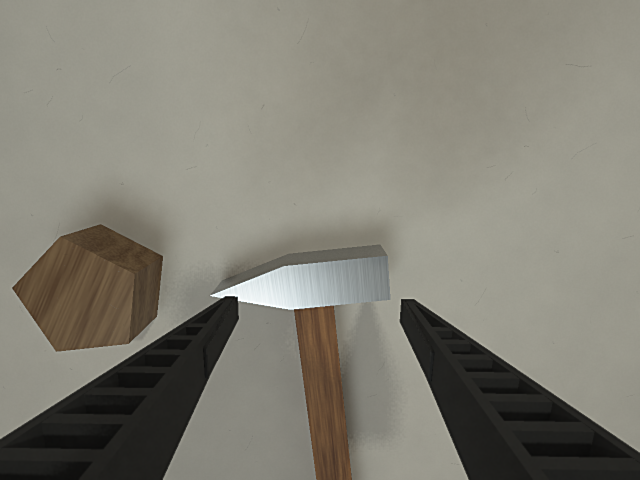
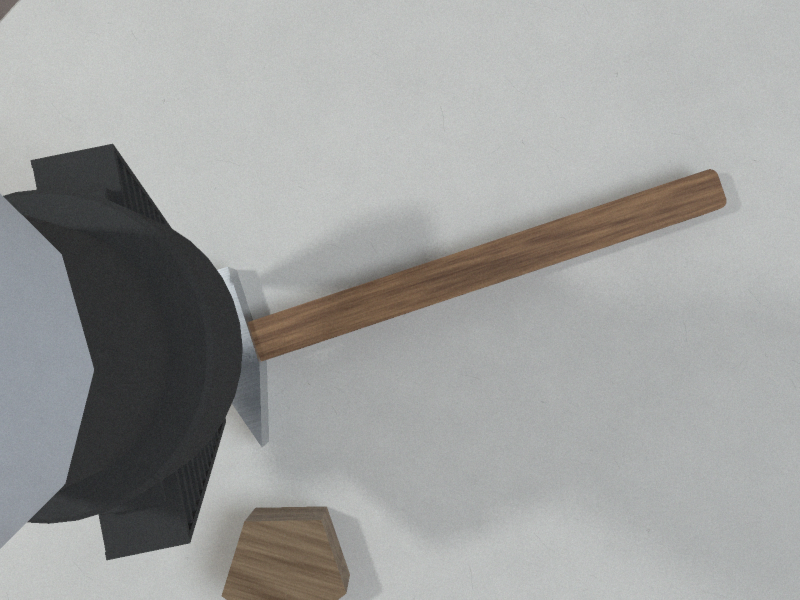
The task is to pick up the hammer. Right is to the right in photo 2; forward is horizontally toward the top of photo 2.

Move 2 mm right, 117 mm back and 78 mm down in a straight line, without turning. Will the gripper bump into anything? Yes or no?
Yes
